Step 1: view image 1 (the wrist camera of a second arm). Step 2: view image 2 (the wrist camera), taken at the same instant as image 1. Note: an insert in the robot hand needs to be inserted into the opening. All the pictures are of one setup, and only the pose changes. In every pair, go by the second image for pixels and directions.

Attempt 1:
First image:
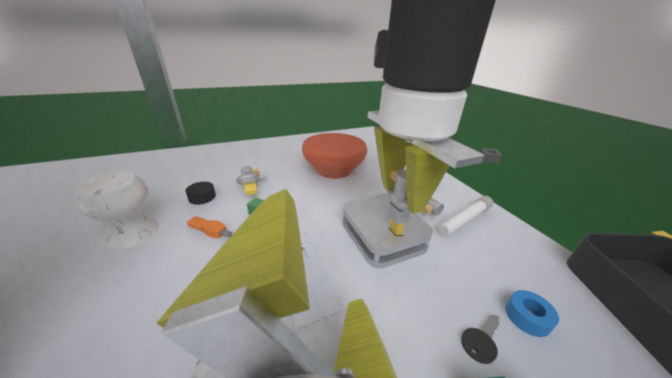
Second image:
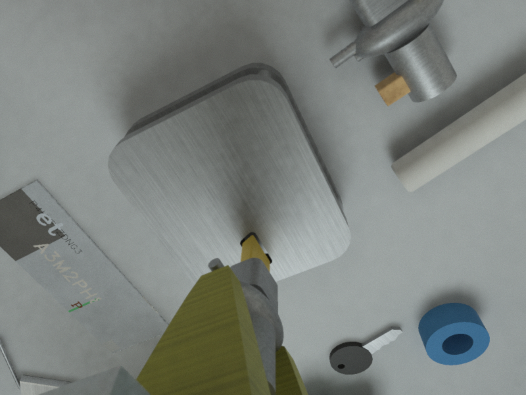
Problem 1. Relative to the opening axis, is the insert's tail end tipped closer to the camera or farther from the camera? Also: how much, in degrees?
0 degrees
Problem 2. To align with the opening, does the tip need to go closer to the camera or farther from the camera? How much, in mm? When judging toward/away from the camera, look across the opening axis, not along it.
0.0 mm
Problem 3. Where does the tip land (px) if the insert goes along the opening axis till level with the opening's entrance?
[255, 250]
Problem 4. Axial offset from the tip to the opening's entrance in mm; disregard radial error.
0.1 mm

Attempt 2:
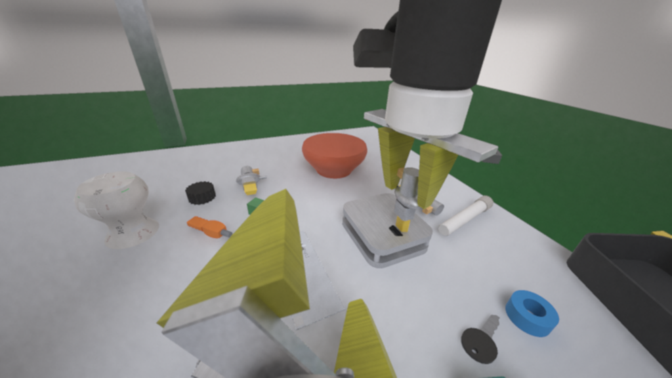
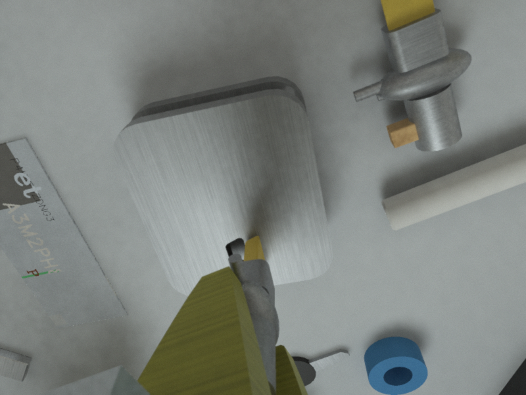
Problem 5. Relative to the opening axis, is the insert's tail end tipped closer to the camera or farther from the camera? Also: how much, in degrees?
0 degrees
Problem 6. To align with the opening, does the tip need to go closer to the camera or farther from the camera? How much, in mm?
Farther, 3.6 mm
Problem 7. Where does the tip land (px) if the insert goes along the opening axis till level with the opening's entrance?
[255, 250]
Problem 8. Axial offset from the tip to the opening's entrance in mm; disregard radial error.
0.6 mm

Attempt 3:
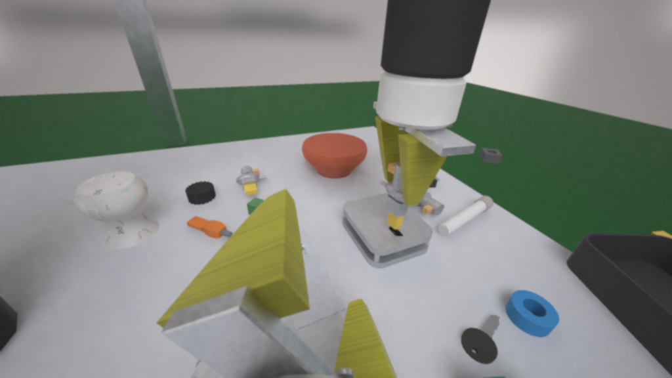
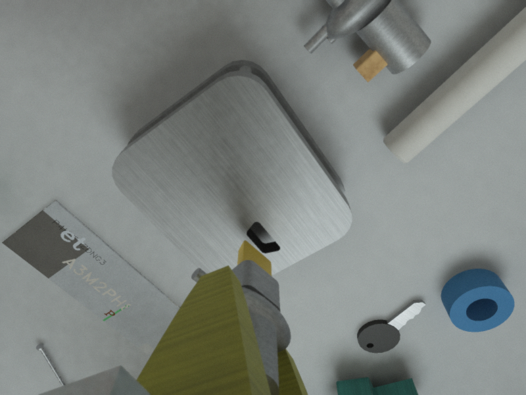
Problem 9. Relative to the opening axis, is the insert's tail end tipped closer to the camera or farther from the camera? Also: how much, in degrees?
Closer, 3 degrees
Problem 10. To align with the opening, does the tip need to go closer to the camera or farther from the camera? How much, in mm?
Closer, 2.1 mm
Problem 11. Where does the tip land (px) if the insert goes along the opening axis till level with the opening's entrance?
[254, 243]
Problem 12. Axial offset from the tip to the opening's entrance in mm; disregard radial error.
8.1 mm

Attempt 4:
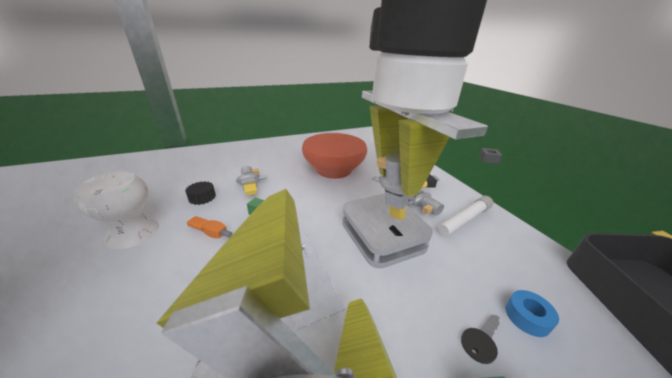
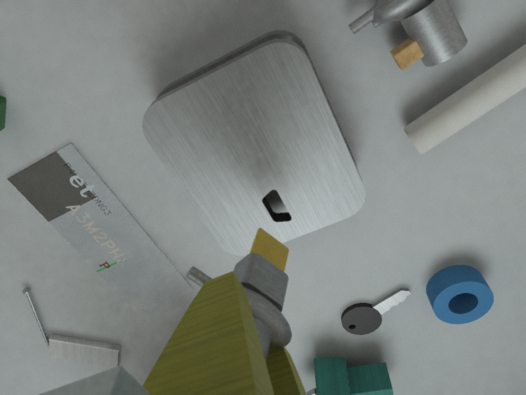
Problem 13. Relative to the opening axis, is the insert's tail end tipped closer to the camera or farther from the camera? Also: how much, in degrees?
Farther, 5 degrees
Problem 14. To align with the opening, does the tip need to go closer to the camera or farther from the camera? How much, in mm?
Closer, 2.9 mm
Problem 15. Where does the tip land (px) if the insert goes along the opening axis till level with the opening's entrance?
[271, 213]
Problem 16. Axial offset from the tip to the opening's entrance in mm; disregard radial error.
20.3 mm

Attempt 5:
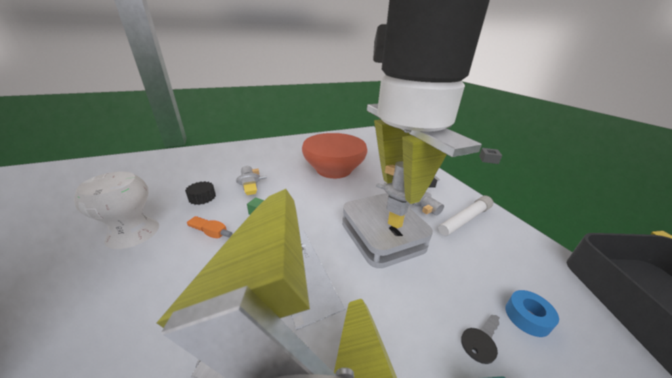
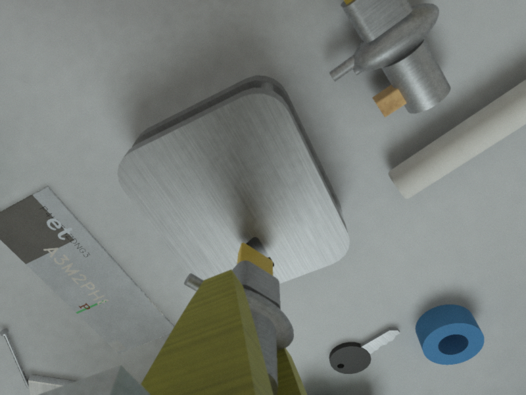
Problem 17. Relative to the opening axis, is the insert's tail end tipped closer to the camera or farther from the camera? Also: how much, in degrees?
Closer, 4 degrees
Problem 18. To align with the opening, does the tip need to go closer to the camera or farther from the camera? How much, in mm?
Farther, 3.1 mm
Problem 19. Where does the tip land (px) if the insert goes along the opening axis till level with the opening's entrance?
[254, 248]
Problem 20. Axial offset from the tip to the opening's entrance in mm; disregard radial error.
5.1 mm
